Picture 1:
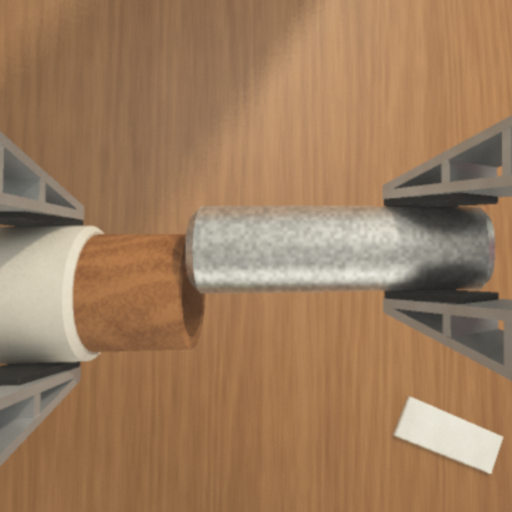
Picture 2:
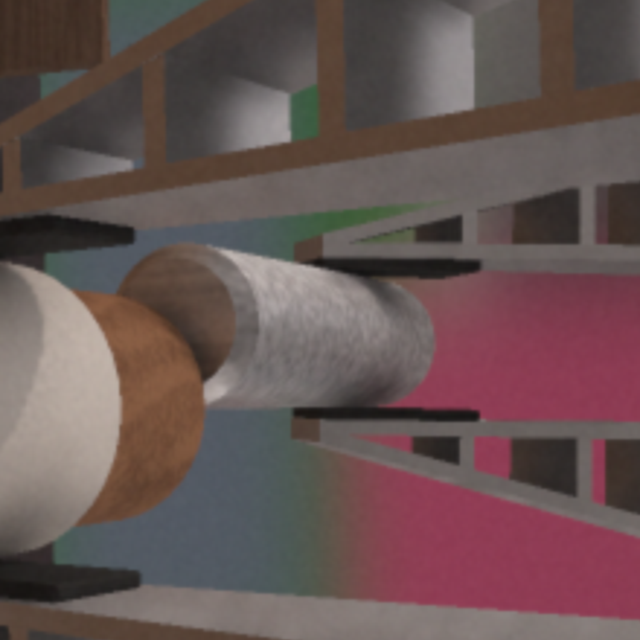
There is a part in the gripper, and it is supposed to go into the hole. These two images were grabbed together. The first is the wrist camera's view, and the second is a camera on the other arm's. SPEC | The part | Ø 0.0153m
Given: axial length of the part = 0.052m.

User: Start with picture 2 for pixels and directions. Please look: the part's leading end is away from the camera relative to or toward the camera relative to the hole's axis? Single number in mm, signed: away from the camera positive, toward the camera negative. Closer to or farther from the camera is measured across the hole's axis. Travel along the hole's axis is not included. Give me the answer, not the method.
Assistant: -6.4

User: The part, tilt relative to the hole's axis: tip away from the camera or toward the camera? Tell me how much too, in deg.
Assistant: 0 degrees

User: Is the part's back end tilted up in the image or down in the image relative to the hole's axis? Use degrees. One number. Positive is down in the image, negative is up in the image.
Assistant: 0
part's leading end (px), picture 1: (193, 249)
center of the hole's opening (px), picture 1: (193, 291)
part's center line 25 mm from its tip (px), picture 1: (338, 248)
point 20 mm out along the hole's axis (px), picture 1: (303, 289)
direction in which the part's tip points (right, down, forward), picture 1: [-0.99, 0.00, -0.13]
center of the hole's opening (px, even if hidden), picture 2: (101, 407)
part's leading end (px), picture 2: (173, 325)
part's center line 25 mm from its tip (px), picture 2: (284, 335)
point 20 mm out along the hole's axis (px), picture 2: (198, 406)
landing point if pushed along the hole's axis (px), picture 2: (165, 324)
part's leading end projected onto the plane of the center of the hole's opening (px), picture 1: (184, 249)

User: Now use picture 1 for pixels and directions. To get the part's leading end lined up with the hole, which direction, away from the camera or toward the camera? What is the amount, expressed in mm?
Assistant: 6.8 mm away
